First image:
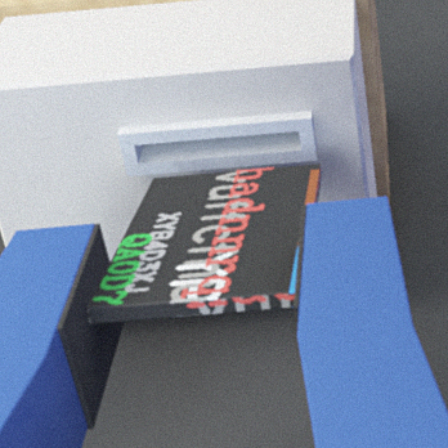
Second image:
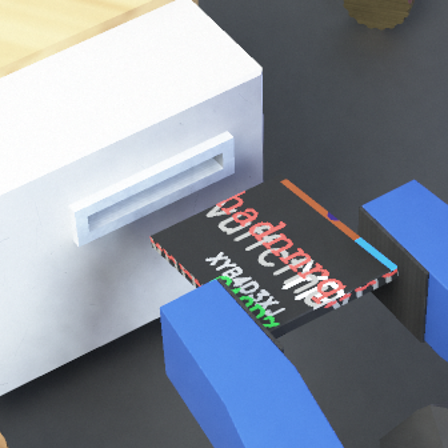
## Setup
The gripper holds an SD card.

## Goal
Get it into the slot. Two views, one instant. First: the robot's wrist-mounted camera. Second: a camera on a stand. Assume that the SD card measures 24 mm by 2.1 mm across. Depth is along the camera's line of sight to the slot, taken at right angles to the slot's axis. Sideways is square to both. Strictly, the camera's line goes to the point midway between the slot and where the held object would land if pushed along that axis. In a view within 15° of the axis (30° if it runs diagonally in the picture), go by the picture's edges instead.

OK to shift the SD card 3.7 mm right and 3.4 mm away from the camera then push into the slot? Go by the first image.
Not yet. That move goes the wrong way. Swing the SD card's tail end 4° right and 10° away from the camera, pivoting on its leading end. Shift the SD card 3.7 mm left and 3.4 mm away from the camera. Then slide it straight in.
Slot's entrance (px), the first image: (218, 147)
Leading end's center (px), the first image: (237, 176)
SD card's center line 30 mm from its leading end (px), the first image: (197, 297)
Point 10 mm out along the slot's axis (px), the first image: (209, 188)
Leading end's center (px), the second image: (216, 209)
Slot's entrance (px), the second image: (156, 192)
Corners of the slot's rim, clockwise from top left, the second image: (87, 216), (222, 152), (223, 168), (89, 232)
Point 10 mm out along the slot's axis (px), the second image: (189, 228)
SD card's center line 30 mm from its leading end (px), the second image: (321, 300)
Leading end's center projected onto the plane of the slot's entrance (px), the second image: (180, 171)
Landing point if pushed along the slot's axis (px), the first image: (245, 133)
